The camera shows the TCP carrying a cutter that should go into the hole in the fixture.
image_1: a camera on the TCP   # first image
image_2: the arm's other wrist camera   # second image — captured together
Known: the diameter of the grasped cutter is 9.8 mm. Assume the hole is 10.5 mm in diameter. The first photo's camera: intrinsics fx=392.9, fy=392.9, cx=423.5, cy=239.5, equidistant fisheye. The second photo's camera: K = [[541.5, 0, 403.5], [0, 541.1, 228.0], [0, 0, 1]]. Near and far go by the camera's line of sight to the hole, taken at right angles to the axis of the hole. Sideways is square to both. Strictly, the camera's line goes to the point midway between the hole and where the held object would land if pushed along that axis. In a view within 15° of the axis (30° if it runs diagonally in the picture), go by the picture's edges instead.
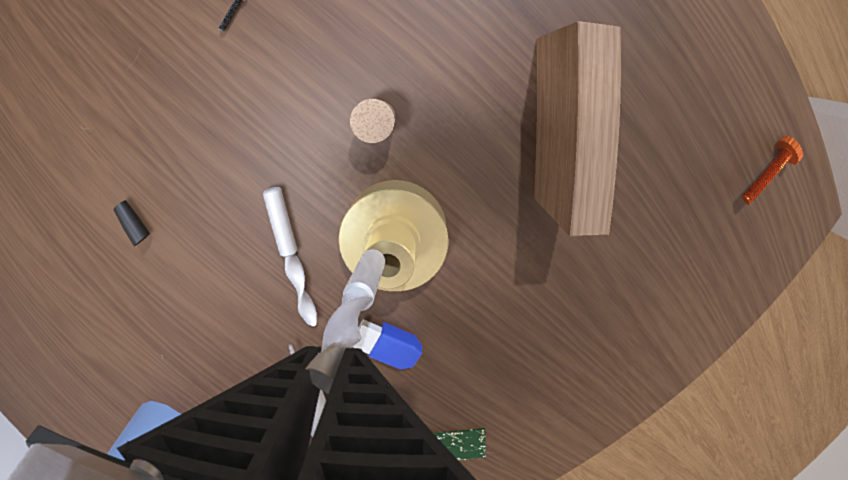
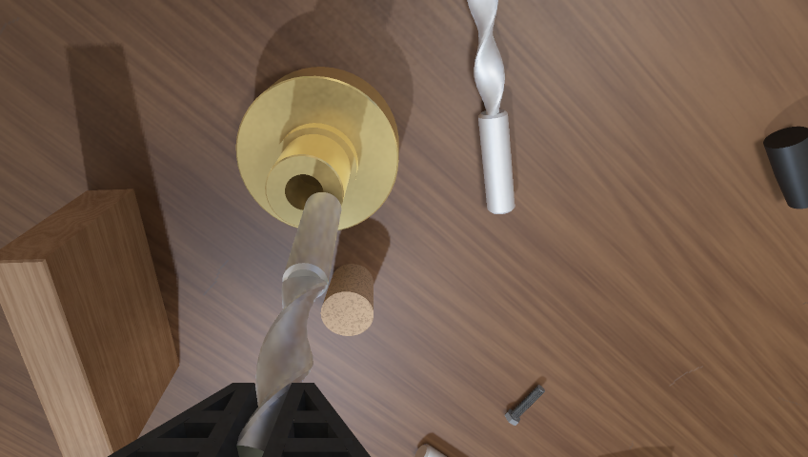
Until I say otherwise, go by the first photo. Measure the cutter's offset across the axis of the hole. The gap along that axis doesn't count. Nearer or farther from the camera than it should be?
nearer

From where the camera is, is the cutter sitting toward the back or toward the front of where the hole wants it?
front

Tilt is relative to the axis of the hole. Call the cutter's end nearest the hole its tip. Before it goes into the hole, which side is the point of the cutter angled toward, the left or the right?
It's angled toward the right.

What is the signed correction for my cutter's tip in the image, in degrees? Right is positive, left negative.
-2°

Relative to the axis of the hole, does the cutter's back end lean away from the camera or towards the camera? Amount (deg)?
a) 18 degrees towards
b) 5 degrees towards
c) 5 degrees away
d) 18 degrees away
b

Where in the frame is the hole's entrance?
x=387, y=265

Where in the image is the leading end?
x=373, y=260

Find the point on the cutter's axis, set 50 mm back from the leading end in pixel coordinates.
x=348, y=320

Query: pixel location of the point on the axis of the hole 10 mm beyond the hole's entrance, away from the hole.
x=385, y=277

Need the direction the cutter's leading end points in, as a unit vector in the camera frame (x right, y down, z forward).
[0.01, -0.28, 0.96]

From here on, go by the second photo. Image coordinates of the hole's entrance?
x=304, y=192

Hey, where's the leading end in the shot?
x=323, y=206

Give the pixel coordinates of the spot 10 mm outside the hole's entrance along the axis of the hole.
x=297, y=206

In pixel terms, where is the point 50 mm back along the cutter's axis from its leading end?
x=293, y=329

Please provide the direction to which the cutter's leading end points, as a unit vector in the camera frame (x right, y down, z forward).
[-0.01, -0.50, 0.86]

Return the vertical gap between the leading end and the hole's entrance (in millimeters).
2.2 mm

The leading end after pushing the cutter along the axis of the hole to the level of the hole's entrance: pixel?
x=324, y=203

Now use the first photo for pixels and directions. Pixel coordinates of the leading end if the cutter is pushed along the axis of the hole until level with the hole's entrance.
x=373, y=258

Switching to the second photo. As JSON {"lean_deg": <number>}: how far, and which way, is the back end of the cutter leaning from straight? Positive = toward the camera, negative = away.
{"lean_deg": -5}
